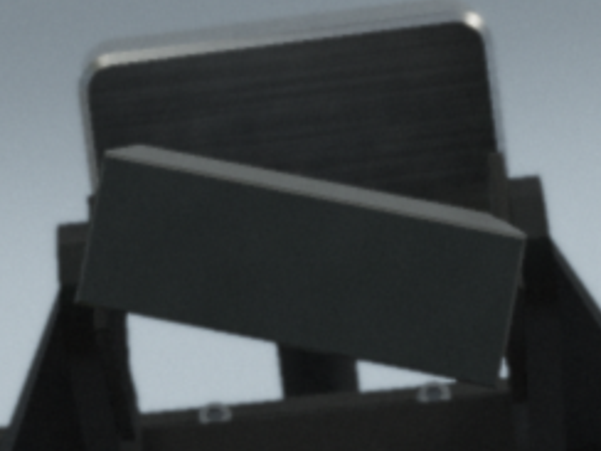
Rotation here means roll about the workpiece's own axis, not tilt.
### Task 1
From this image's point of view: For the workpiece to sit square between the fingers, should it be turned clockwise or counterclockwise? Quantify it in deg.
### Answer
Counterclockwise, 17°

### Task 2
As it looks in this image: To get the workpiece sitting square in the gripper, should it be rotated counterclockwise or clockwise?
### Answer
Counterclockwise

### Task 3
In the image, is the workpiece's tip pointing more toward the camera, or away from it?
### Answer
Toward

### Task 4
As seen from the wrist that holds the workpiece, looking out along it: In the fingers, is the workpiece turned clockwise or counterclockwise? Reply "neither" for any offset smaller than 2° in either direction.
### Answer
Counterclockwise
